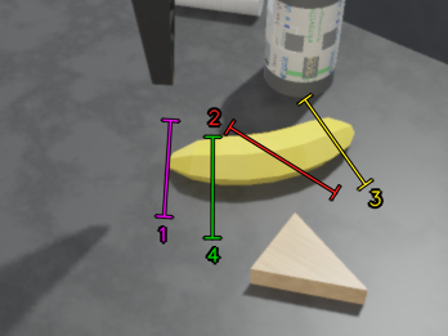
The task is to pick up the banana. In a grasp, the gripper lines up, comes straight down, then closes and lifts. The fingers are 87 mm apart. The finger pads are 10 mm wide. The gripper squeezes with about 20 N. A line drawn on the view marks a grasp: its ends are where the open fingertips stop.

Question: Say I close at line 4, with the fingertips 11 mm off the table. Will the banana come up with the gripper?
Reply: Yes
